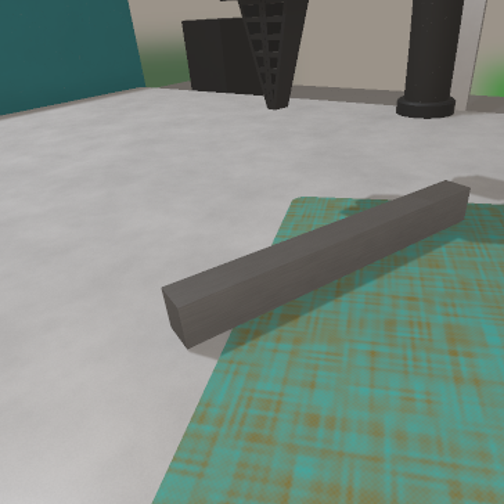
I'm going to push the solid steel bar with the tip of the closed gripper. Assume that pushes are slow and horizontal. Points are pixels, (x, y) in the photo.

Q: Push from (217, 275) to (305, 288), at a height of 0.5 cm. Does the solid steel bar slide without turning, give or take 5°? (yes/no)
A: no
